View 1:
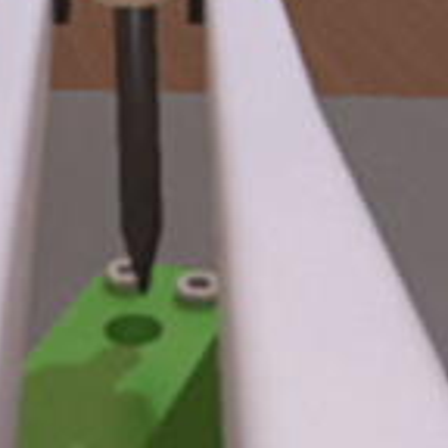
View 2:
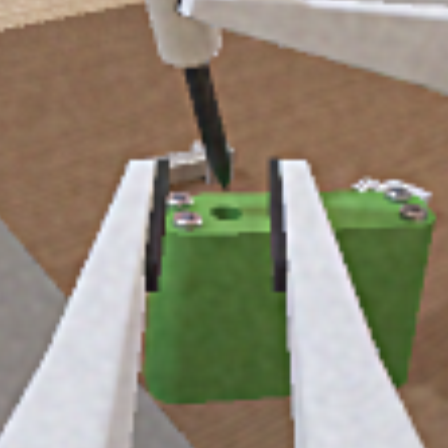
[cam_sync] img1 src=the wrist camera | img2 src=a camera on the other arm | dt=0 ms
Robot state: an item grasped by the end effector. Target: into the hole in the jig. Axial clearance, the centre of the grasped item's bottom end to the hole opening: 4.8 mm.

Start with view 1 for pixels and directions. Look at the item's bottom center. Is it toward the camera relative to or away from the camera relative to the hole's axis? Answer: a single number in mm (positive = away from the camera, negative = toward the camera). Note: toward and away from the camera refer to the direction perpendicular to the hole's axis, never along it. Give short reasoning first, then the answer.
View 1: bottom at [143, 295], hole at [133, 329]
View 2: bottom at [226, 190], hole at [226, 213]
Let g be the gap along the axis, d the offset away from view 1's camera, and s the offset to the right in view 1
s ≈ 1.2 mm
In view 1 it looks 3.8 mm out along the axis: 0.85 g + 0.53 d = 3.8
In view 2 it looks 4.8 mm out along the axis: 0.9 g - 0.27 d + 0.35 s = 4.8
Solving: g = 4.7 mm, d = -0.4 mm
Answer: -0.4
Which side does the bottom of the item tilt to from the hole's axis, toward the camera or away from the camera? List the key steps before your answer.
If it were straight, the item would be seen about 59° from end-on
It's seen about 79° from end-on
Its top leans 79 - 59 = 20° away from the camera, so its bottom points toward the camera
Answer: Toward
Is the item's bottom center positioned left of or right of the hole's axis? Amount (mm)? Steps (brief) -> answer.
Bottom at [143, 295], hole at [133, 329]
Gap along the axis ≈ 4.8 mm
Pushed straight in, it lands at [144, 331]
Its miss has a component of 10.6 px right
Scale that way ≈ 8.53 px/mm
Offset = 10.6 / 8.53 = 1.2 mm
Answer: 1.2 mm right
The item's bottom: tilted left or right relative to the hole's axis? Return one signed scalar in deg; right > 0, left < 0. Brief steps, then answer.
Bottom at [143, 295]
30 mm back along its center line: [135, 36]
If it were straight, that would be at [139, 53]
The difference has a component of 3.2 px left
At about 8.76 px/mm, that's 3.2 / 8.76 = 0.4 mm
Its top leans asin(0.4 / 30) = 1° that way, so its bottom points right
Answer: 1
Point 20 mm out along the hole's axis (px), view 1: [130, 173]
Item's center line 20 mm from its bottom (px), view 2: [207, 113]
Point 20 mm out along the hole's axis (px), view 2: [234, 126]
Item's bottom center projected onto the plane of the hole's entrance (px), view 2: [224, 210]
